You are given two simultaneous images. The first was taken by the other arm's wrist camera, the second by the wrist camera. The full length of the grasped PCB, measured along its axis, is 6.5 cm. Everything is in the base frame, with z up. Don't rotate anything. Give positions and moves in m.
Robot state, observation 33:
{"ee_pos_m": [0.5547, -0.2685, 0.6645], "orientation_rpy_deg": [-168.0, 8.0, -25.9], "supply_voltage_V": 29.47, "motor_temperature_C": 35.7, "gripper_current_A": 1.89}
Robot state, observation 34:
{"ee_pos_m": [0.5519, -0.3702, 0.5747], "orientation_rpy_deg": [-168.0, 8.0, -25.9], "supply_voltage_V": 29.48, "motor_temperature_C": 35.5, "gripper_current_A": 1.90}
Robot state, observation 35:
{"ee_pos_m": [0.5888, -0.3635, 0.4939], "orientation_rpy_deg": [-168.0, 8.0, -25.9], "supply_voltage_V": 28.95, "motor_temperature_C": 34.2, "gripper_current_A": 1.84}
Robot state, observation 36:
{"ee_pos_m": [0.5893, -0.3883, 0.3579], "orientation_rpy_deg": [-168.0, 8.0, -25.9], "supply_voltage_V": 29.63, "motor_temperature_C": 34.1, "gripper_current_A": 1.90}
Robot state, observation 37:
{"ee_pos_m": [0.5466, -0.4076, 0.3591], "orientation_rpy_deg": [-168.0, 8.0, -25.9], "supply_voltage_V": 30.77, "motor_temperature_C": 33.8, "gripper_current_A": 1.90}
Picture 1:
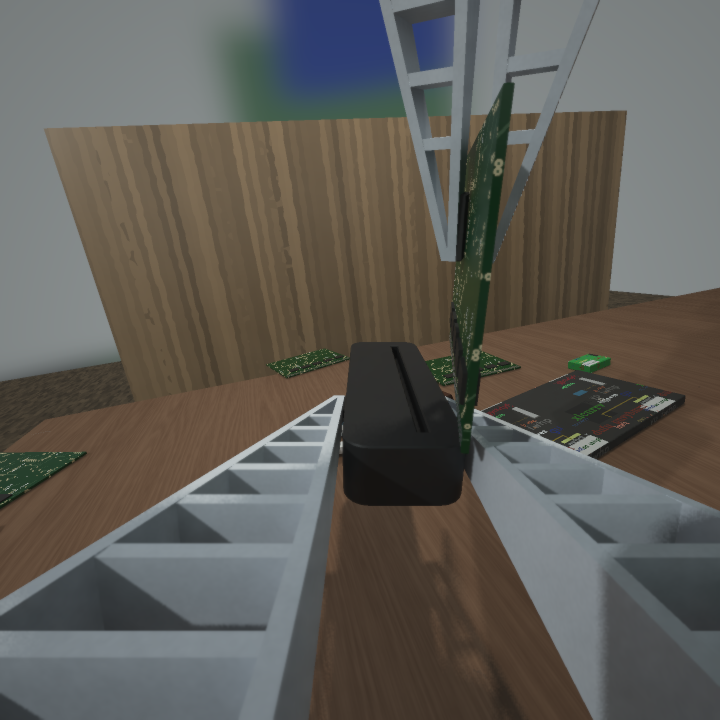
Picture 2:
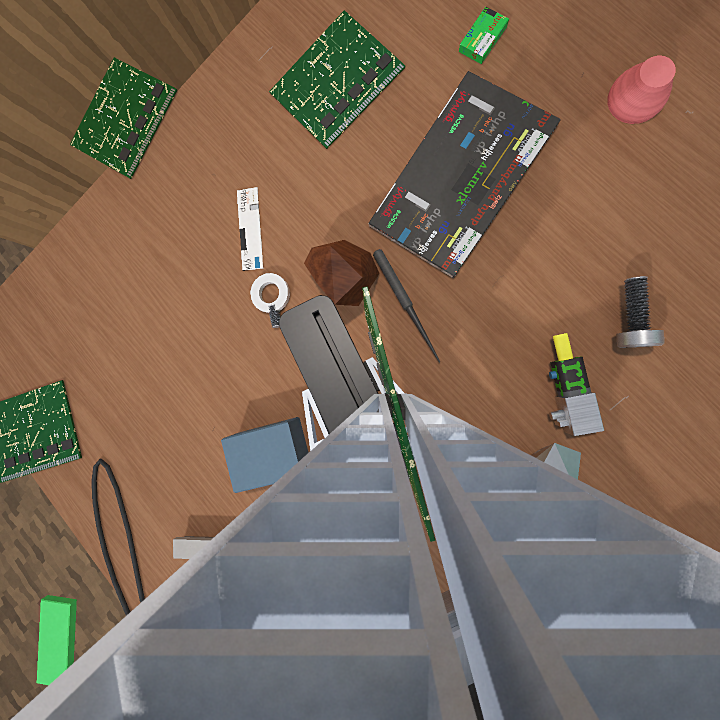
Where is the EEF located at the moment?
[0.5466, -0.4076, 0.3591]
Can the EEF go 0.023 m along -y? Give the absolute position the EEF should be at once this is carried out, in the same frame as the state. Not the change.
[0.5466, -0.4306, 0.3591]
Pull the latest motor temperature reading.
33.8 C
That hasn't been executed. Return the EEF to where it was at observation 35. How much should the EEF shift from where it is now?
[0.0422, 0.0441, 0.1348]
